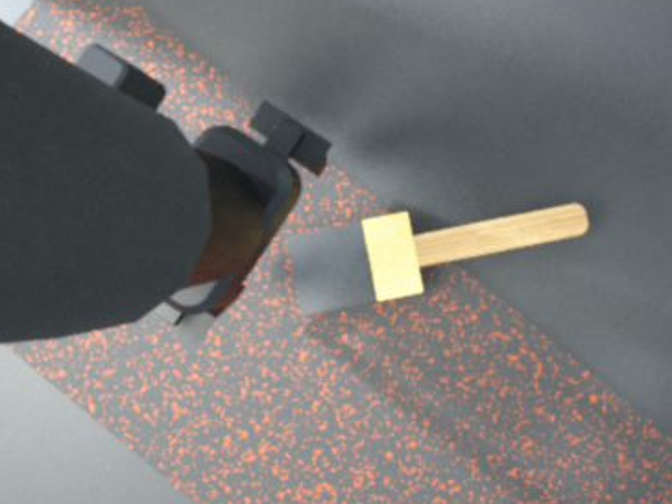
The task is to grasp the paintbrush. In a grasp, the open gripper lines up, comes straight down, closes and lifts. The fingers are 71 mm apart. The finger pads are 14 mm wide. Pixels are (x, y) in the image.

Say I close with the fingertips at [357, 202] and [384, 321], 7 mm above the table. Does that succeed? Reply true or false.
true
